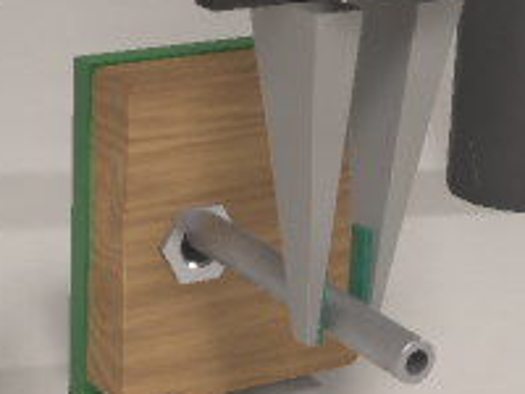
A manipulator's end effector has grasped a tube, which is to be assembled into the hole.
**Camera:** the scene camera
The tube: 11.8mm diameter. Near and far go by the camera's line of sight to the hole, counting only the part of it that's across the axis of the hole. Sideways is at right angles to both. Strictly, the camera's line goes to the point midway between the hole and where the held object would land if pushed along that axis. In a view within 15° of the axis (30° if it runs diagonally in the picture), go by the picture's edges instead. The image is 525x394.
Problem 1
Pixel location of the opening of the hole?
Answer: (201, 244)

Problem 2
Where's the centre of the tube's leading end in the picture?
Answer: (203, 229)

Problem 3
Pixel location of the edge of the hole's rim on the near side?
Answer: (187, 235)

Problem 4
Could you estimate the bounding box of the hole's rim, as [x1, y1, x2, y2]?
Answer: [183, 224, 219, 264]

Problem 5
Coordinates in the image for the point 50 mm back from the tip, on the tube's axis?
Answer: (299, 289)

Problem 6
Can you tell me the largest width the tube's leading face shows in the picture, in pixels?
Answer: 40 px

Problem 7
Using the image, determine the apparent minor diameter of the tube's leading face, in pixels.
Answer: 32 px

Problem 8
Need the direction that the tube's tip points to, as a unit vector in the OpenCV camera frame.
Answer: [-0.46, -0.26, 0.85]

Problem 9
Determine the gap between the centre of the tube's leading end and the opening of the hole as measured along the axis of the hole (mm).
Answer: 0.4 mm

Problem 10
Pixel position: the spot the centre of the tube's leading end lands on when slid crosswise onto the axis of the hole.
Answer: (202, 245)

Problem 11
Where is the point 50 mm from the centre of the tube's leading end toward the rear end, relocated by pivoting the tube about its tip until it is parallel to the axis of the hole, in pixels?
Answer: (299, 289)

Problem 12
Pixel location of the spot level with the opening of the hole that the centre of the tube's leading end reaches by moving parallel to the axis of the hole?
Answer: (202, 229)

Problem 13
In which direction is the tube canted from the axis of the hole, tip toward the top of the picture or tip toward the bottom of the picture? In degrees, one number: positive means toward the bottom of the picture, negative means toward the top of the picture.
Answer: 0

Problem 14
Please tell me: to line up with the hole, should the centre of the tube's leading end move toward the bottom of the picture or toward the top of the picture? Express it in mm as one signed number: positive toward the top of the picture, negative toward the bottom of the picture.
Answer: -4.0

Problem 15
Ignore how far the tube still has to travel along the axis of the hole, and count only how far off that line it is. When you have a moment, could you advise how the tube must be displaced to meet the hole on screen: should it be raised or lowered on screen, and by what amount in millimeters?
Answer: Lowered, 4.0 mm
